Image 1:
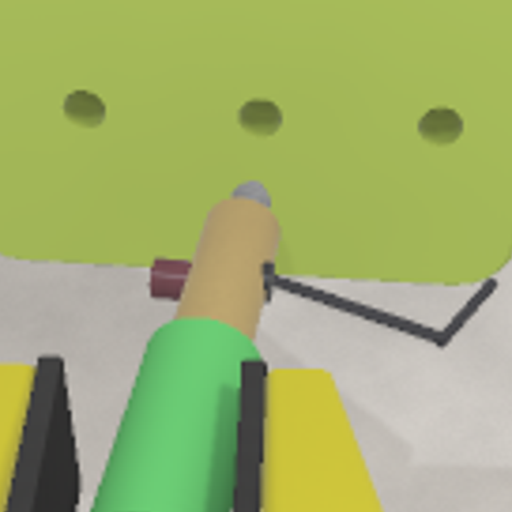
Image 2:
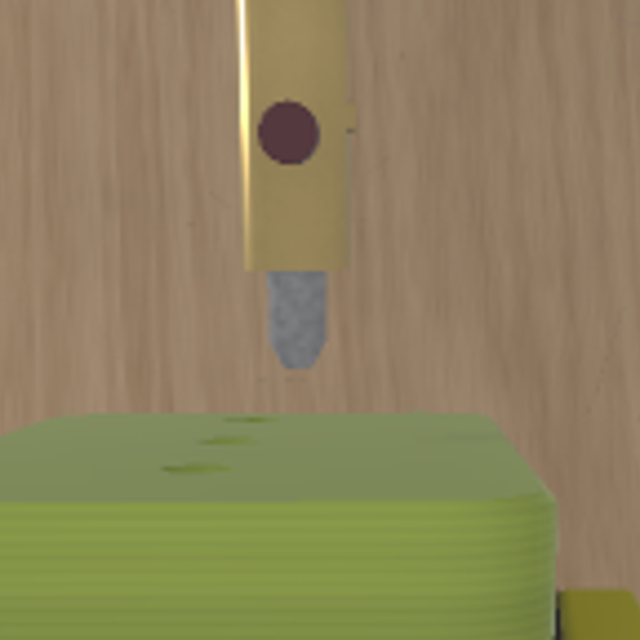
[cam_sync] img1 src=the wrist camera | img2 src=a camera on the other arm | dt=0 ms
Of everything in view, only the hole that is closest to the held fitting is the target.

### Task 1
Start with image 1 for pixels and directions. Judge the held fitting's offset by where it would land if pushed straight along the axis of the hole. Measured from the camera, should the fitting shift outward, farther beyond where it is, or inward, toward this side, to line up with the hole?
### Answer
Inward

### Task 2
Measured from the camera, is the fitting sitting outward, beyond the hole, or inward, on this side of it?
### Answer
Outward

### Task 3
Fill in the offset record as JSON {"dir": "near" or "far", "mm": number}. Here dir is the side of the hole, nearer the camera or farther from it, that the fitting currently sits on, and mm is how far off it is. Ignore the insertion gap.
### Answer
{"dir": "far", "mm": 5}

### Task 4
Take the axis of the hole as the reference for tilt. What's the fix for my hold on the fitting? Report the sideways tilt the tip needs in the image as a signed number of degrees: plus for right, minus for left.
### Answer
-4°
